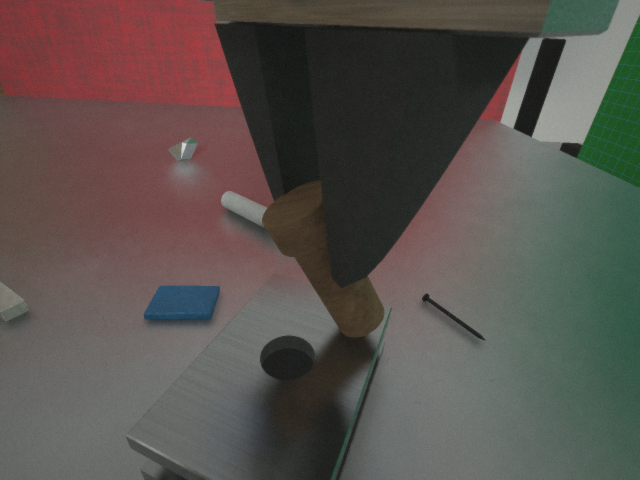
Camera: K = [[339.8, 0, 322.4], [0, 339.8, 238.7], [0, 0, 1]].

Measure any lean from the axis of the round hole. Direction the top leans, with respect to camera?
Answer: Toward the camera.
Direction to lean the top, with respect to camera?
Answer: Away from the camera.
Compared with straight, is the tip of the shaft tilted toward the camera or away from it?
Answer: The tip is tilted 3° away from the camera.
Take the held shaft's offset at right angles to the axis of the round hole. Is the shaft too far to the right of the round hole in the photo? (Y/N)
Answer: Y
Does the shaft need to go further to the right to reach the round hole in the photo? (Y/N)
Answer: N
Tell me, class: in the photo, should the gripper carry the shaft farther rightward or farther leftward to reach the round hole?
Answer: It should carry it farther leftward.
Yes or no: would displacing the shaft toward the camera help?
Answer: Yes
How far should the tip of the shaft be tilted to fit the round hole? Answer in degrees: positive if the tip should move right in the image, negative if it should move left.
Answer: -28°
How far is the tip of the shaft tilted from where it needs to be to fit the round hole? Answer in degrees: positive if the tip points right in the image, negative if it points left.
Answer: +28°
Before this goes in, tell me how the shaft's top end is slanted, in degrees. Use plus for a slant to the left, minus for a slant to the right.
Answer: +28°
